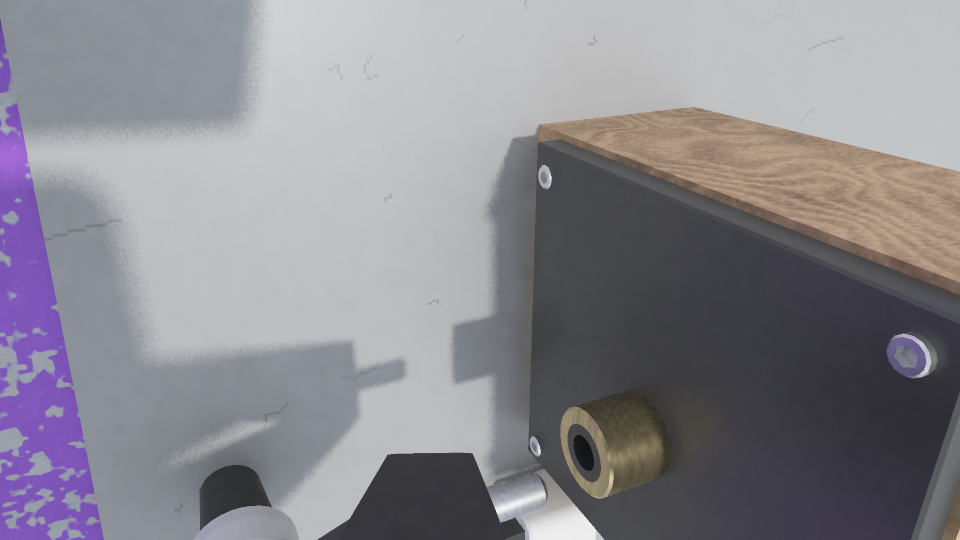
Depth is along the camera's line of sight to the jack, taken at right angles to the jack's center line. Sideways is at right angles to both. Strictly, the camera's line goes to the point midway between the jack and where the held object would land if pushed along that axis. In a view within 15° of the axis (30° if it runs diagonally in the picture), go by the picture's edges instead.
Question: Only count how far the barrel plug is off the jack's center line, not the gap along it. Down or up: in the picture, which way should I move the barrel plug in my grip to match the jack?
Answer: up
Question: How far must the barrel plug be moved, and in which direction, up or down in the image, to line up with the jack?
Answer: 3.0 mm up
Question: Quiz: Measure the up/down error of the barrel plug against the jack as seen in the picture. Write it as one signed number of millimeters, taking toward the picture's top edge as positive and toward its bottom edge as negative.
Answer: -3.0 mm
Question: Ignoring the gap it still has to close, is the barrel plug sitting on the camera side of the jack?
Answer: Yes
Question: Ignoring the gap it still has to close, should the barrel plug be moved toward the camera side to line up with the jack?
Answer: No
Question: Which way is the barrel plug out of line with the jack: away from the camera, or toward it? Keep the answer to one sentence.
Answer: It is out of line toward the camera.
